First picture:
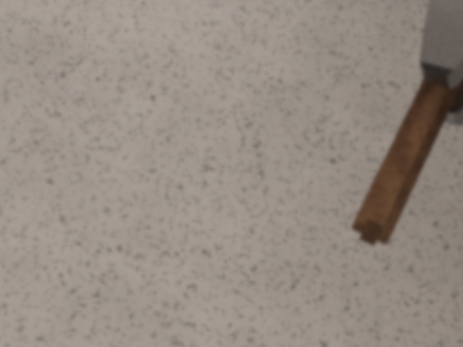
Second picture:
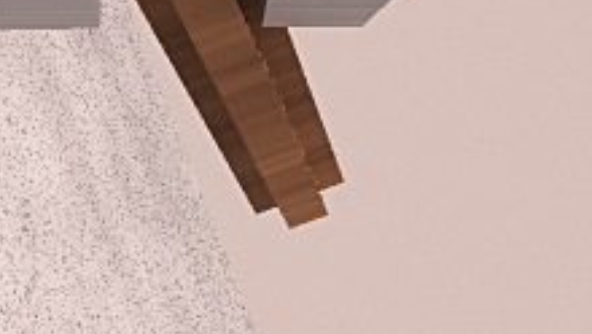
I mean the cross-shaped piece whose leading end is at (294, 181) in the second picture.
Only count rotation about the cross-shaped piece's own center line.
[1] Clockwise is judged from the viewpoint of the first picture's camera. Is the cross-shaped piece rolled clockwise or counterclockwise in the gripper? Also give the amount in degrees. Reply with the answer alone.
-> 17° clockwise
